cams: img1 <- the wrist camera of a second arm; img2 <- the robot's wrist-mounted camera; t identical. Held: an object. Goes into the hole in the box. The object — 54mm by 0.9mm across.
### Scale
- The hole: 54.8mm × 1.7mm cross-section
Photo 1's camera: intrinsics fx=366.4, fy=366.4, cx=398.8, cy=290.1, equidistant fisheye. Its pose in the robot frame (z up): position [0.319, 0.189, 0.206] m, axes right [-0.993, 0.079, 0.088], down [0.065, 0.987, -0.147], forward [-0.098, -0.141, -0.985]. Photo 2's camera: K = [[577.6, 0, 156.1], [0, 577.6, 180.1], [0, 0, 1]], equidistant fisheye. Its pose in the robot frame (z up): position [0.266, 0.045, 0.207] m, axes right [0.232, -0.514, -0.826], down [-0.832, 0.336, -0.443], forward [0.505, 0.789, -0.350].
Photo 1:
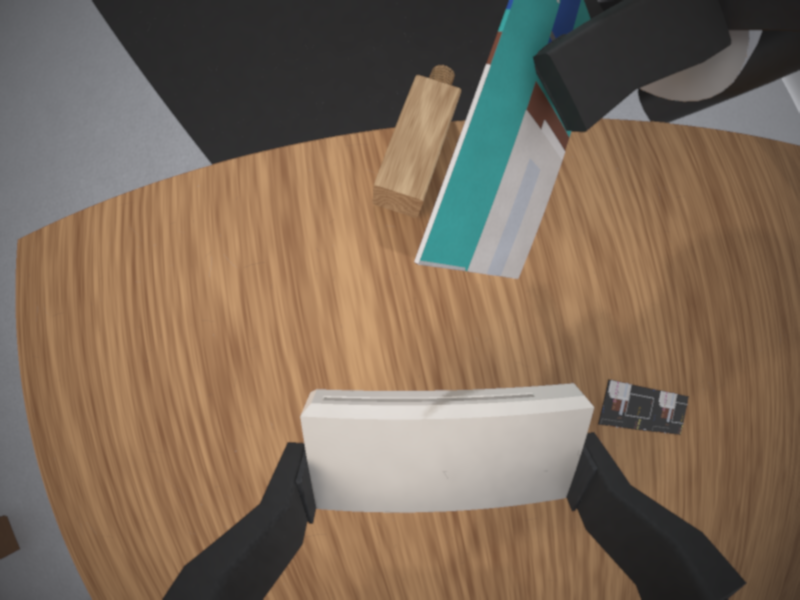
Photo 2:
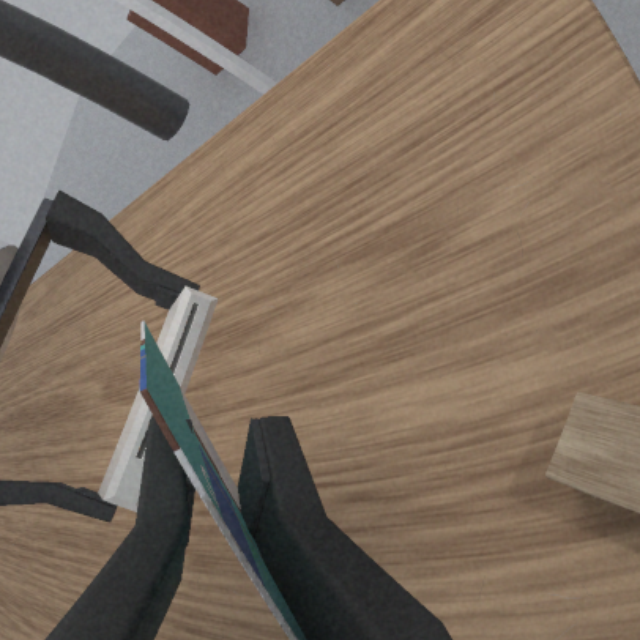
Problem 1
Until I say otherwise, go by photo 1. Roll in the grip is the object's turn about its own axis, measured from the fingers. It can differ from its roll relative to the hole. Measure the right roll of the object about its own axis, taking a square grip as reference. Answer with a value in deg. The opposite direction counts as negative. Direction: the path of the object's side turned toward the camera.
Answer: 29

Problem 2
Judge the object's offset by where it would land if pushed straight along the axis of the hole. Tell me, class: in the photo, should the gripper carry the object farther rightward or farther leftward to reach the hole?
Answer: It should carry it farther leftward.

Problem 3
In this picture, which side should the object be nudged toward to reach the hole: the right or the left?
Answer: It should be nudged toward the left.

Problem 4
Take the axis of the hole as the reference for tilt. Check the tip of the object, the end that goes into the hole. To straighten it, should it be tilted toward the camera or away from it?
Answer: Away from it

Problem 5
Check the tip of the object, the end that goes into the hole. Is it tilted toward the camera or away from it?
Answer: Toward the camera

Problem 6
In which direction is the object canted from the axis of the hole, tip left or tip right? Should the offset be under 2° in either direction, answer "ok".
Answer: Left

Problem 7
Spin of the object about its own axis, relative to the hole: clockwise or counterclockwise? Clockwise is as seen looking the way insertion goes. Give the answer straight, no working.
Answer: Counterclockwise

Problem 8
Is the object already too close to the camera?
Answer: No

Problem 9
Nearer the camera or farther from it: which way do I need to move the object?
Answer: Nearer the camera.
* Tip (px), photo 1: (480, 273)
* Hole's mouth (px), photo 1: (431, 399)
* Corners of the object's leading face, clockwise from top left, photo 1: (418, 263), (514, 277), (516, 279), (422, 265)
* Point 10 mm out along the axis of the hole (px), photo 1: (432, 364)
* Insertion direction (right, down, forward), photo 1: [0.00, 0.97, 0.25]
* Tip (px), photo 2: (191, 409)
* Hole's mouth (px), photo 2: (168, 379)
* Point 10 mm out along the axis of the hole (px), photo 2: (174, 374)
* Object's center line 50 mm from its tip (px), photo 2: (213, 473)
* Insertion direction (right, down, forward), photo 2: [-0.14, 0.45, 0.88]
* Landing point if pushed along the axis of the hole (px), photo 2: (171, 416)
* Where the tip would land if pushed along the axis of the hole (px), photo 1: (471, 388)

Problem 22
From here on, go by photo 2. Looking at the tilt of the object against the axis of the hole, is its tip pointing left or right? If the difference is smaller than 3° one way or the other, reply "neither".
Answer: Right

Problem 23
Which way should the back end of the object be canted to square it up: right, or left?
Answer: It should be canted right.
